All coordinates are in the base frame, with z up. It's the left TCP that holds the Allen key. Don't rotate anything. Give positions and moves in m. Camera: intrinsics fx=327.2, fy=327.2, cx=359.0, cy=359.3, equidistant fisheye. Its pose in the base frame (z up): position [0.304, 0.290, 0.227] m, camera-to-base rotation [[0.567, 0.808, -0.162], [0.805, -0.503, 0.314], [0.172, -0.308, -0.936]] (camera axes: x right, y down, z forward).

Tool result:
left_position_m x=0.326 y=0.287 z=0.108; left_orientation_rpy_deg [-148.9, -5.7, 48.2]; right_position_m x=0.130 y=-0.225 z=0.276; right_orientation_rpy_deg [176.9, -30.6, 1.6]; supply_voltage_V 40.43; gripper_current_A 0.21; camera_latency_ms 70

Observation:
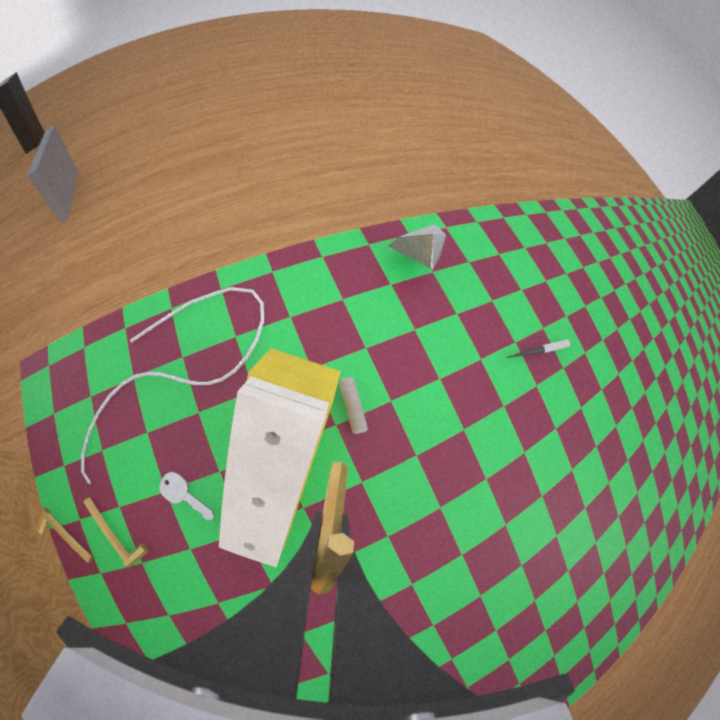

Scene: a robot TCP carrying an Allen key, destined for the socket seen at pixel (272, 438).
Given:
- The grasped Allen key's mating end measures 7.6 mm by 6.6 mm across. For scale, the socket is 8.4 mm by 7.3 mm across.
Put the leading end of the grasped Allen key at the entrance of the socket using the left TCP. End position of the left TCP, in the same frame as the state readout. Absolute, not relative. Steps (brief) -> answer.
Now at x=0.326 y=0.287 z=0.108
Move by x=-0.027 y=-0.017 z=-0.008
x: 0.326 - 0.027 = 0.299
y: 0.287 - 0.017 = 0.270
z: 0.108 - 0.008 = 0.100
Final answer: x=0.299 y=0.270 z=0.100
